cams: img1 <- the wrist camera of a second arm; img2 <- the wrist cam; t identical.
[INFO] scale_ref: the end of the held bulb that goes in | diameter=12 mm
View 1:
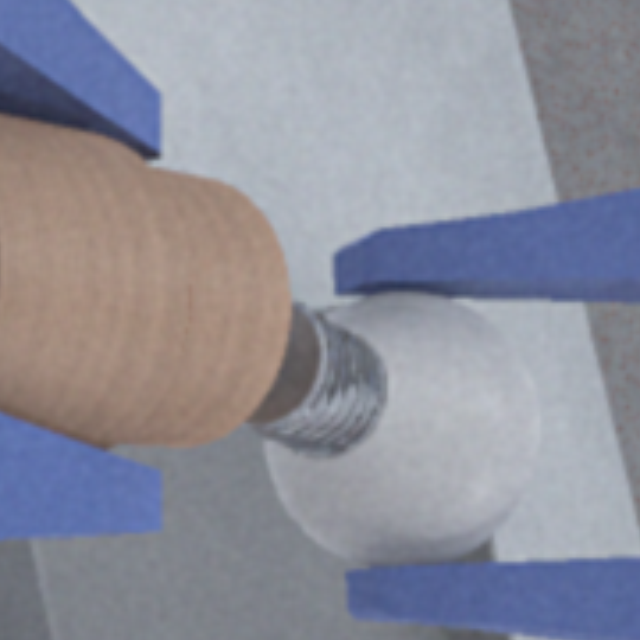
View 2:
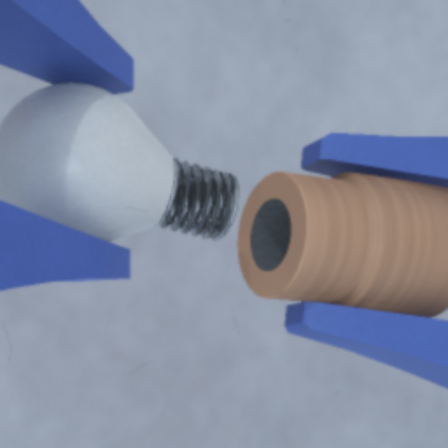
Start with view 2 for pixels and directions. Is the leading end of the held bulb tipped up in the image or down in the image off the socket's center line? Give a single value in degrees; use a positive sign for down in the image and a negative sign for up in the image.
+8

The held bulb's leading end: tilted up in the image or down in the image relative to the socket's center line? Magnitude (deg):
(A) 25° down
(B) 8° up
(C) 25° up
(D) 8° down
D

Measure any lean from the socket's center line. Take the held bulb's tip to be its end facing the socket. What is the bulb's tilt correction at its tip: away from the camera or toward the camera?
The tip needs 10° away from the camera.

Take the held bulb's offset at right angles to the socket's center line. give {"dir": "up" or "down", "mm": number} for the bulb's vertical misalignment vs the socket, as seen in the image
{"dir": "up", "mm": 4}
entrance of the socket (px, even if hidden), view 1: [187, 313]
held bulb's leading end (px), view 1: [265, 362]
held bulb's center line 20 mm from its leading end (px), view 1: [367, 414]
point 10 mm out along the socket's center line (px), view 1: [260, 322]
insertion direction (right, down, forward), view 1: [-0.63, 0.09, -0.77]
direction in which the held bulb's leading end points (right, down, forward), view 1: [-0.51, -0.07, -0.86]
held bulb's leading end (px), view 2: [225, 208]
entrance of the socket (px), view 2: [270, 235]
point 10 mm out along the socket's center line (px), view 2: [221, 229]
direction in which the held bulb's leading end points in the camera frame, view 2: [0.93, 0.19, 0.30]
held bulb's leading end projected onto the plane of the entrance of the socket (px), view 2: [272, 214]
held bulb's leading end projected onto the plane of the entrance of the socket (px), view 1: [196, 355]

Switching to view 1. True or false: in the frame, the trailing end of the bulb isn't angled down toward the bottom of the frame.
False

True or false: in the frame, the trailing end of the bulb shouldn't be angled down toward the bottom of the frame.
True
